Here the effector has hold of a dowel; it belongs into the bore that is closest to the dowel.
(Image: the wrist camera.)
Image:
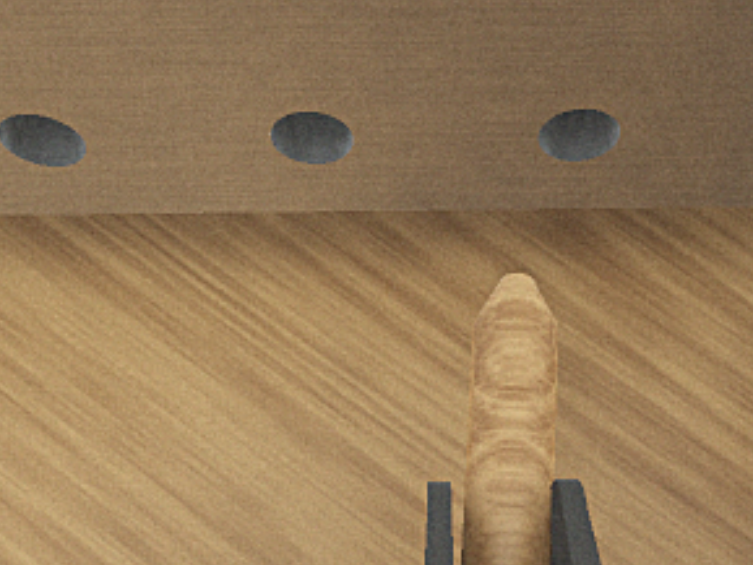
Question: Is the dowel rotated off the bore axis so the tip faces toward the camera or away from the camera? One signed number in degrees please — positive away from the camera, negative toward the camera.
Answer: +1

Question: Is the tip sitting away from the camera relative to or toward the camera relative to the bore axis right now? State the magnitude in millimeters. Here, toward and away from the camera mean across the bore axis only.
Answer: Toward, 4.9 mm

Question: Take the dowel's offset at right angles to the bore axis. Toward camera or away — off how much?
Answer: 4.9 mm toward the camera.

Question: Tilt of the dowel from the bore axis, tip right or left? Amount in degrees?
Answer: Right, 4 deg

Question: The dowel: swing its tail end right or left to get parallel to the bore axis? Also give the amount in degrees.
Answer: Right, 4 deg
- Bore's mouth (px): (578, 136)
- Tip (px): (517, 281)
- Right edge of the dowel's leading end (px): (533, 281)
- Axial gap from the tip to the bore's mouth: 19.9 mm
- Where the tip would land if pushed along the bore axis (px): (510, 112)
